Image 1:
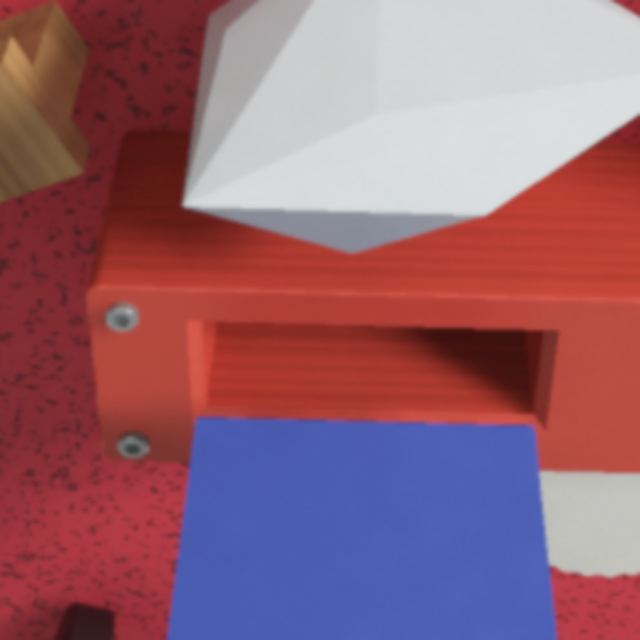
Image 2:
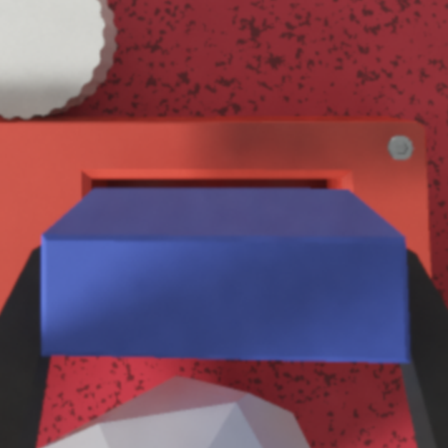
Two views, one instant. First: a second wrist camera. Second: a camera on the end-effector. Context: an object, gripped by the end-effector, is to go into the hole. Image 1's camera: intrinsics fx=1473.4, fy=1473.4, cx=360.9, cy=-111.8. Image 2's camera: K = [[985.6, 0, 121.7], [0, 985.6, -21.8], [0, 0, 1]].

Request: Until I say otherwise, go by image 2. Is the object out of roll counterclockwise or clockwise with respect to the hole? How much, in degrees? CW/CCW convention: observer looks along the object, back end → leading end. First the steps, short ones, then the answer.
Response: Across its leading end, its midline runs from (98, 229) to (345, 231)
Matched to the hole, that would run from (98, 229) to (345, 231)
So it's rolled about 0°
Answer: 0 degrees
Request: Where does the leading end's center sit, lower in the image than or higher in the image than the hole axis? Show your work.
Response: Leading end at (220, 230), hole at (215, 227)
Gap along the axis ≈ 13.3 mm
Pushed straight in, it lands at (220, 221)
Its miss has a component of 5.8 px up in the image
Scale that way ≈ 4.84 px/mm
Offset = 5.8 / 4.84 = 1.2 mm
Answer: higher
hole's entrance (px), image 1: (371, 378)
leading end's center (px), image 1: (364, 454)
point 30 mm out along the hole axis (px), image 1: (369, 549)
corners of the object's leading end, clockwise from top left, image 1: (201, 416), (528, 424), (521, 490), (205, 482)
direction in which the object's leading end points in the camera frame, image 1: [0.01, -0.52, 0.86]
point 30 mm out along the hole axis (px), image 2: (215, 250)
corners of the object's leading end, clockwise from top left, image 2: (98, 191), (344, 192), (346, 270), (98, 268)
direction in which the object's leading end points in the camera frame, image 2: [0.10, 0.10, 0.99]
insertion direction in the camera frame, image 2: [0.10, 0.11, 0.99]
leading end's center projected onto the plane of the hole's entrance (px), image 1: (365, 383)
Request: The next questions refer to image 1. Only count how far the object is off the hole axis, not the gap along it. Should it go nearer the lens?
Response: Yes
